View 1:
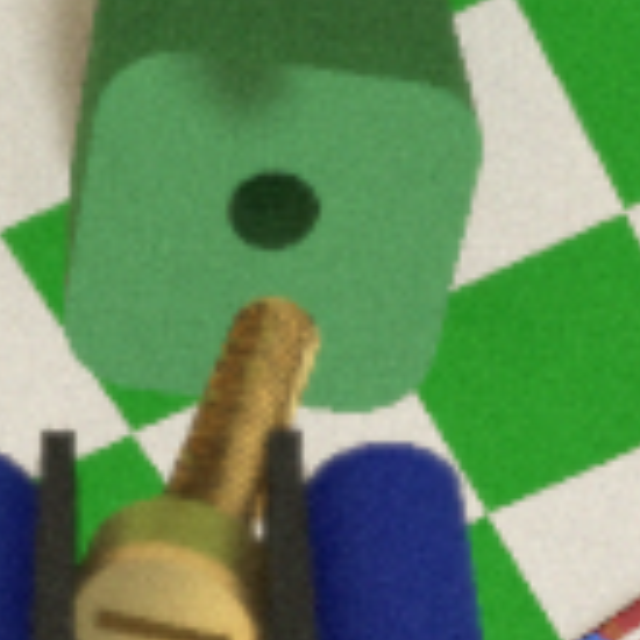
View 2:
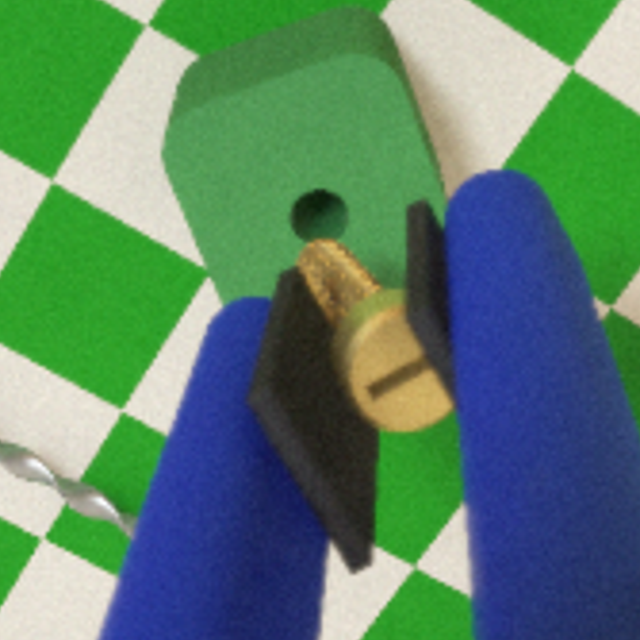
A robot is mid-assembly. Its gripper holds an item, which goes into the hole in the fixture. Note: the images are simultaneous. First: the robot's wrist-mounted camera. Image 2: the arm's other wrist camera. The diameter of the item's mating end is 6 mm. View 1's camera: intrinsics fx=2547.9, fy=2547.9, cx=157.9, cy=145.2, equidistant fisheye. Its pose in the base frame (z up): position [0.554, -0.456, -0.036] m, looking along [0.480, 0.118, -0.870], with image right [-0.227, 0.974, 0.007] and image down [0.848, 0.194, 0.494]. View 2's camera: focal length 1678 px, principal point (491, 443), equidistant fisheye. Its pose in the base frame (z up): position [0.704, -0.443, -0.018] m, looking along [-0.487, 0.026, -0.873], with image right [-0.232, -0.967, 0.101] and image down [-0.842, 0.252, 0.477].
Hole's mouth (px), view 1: (273, 211)
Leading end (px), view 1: (275, 333)
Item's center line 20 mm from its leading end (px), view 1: (208, 513)
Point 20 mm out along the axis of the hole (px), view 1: (287, 374)
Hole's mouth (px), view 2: (319, 217)
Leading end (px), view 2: (323, 266)
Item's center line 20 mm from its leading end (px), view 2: (375, 328)
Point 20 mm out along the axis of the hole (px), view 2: (321, 290)
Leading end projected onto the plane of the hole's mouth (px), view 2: (322, 213)
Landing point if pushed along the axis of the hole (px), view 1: (266, 214)
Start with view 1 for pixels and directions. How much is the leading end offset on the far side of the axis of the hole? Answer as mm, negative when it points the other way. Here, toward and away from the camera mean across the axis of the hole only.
0
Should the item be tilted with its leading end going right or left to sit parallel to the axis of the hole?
Left
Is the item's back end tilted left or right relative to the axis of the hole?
Left
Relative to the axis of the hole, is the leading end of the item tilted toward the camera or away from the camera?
Away
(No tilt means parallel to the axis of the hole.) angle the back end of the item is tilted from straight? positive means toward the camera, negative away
+2°
